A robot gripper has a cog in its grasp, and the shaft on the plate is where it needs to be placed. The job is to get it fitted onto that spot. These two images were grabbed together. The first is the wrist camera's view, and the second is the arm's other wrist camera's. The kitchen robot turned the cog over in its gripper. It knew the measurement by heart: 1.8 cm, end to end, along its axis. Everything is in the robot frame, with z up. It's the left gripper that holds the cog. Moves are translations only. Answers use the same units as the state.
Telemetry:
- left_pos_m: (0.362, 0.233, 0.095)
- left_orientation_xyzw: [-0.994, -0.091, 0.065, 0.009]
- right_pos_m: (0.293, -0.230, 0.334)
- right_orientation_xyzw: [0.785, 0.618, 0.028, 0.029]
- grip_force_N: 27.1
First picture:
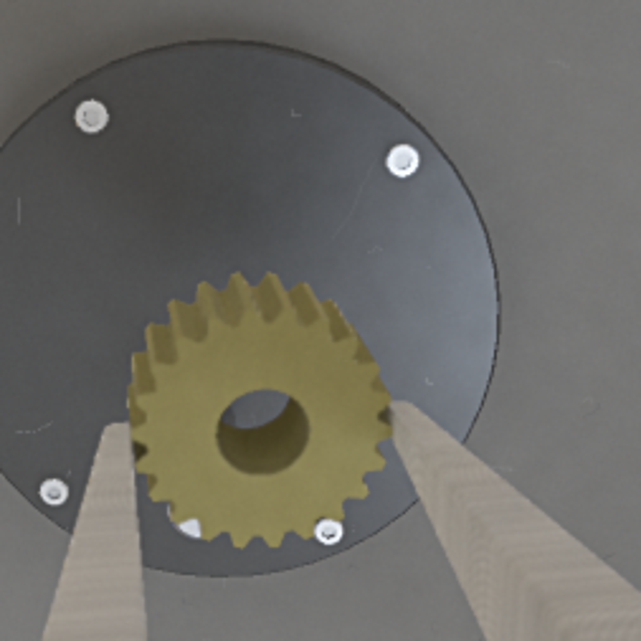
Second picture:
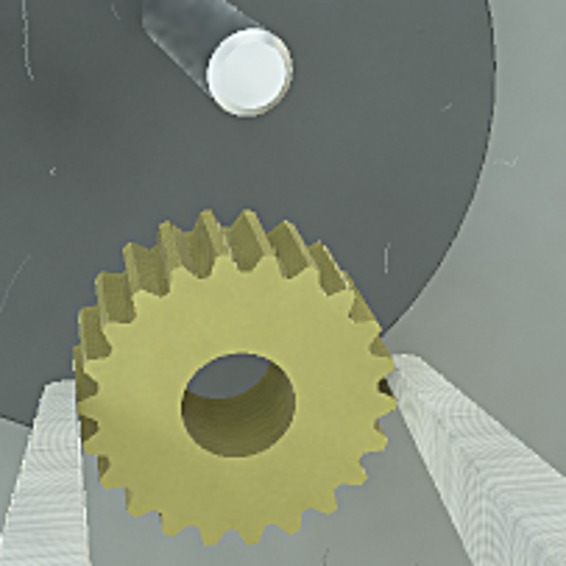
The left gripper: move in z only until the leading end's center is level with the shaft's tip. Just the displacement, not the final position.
(0.000, 0.000, -0.019)
